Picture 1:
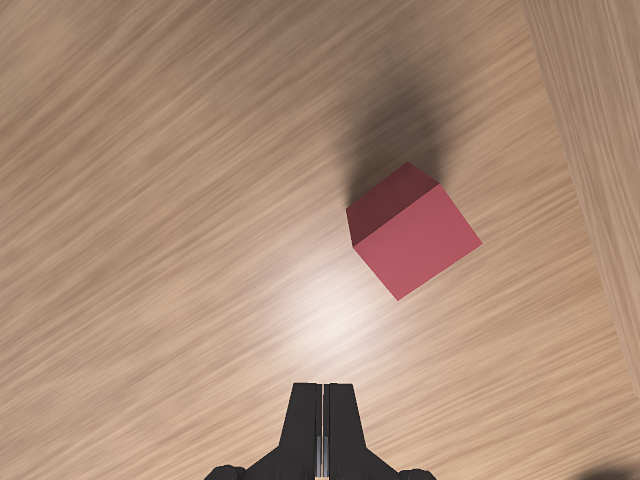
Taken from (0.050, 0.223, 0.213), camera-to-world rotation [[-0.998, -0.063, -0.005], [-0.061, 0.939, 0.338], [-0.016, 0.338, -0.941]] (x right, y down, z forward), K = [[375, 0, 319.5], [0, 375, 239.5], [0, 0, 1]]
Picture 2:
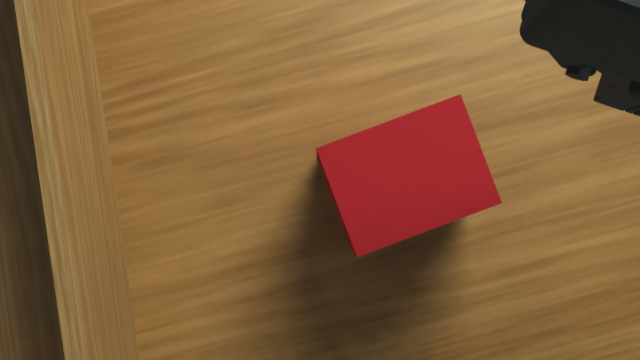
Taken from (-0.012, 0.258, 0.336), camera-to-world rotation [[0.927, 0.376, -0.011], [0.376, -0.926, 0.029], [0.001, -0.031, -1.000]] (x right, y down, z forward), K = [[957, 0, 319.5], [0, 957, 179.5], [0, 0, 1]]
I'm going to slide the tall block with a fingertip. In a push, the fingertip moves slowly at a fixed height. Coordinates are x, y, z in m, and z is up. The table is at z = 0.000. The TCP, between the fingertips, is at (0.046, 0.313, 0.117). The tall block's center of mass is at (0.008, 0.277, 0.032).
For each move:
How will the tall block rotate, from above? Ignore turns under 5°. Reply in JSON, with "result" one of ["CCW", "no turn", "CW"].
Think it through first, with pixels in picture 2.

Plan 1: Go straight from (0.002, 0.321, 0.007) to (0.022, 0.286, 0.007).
Center of mass: (399, 179)
Path: (425, 56) to (440, 170)
Looking along the push, its line passes 0.017 m left of the center of mass.
Pushing on the left turns it clockwise.
Answer: {"result": "CW"}
